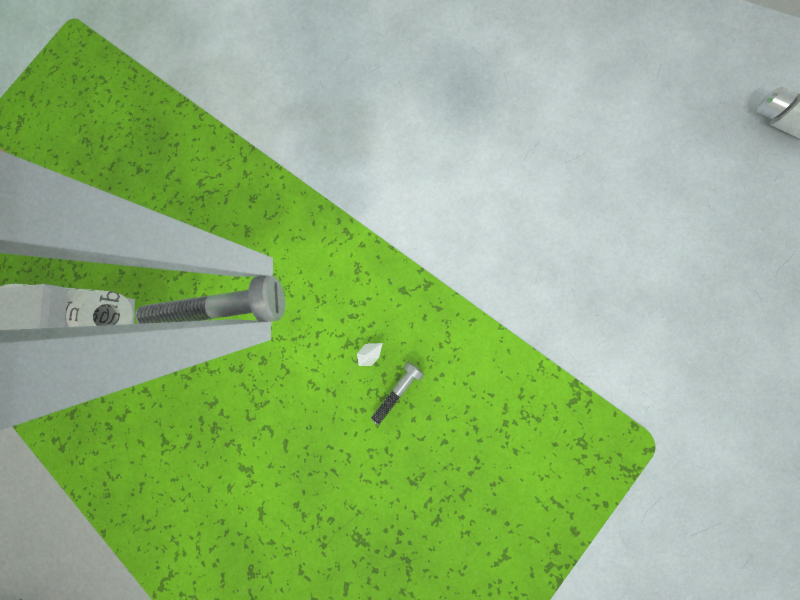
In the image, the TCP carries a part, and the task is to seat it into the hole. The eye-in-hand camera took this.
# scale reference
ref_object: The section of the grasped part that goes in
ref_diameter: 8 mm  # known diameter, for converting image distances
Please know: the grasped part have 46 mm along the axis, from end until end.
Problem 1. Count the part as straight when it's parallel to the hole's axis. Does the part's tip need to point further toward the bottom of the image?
No
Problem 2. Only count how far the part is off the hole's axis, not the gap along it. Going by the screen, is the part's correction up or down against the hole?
The correction is down on the screen.
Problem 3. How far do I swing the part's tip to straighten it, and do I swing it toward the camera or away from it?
10°, away from the camera
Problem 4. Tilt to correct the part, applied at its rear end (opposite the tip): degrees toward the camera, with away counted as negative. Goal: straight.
10°
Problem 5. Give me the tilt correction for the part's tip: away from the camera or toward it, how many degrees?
Away from the camera, 10°
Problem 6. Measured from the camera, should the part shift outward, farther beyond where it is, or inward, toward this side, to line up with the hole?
Outward
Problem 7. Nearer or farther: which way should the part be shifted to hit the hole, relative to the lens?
Farther
